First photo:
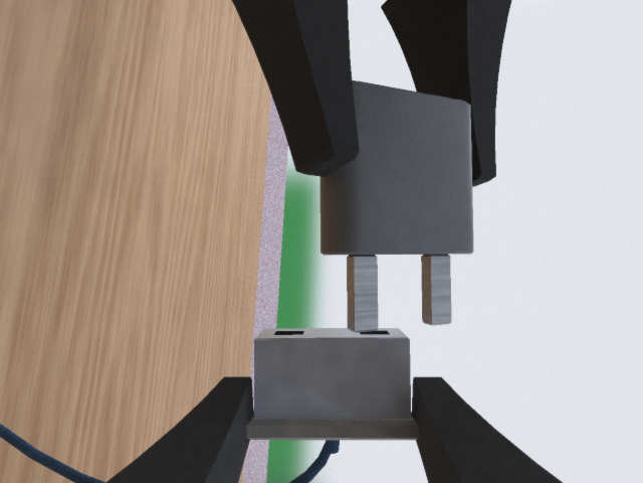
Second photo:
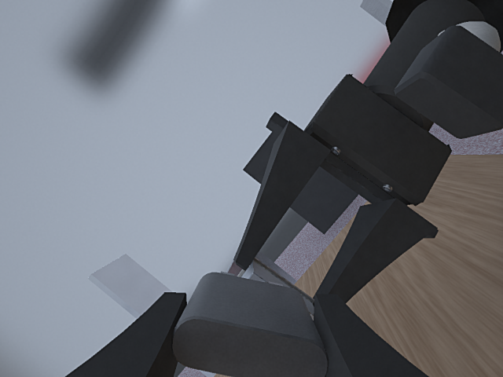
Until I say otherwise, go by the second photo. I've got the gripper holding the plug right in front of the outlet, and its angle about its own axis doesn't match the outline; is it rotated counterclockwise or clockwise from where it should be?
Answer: It's rotated 24° counterclockwise from where it should be.

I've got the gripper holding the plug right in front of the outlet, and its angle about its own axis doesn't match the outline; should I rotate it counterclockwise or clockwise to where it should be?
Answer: Rotate it 24° clockwise.

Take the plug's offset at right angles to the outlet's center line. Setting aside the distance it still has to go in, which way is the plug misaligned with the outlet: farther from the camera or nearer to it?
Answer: Nearer

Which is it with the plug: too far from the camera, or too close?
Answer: Too close to the camera, 14.0 mm.

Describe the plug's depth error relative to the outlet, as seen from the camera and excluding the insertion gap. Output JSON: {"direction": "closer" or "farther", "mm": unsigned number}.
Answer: {"direction": "closer", "mm": 14.0}

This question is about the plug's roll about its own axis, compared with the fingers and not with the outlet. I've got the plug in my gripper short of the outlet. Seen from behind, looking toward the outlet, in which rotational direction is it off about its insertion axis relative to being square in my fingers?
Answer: Clockwise

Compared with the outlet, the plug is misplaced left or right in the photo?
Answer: Left
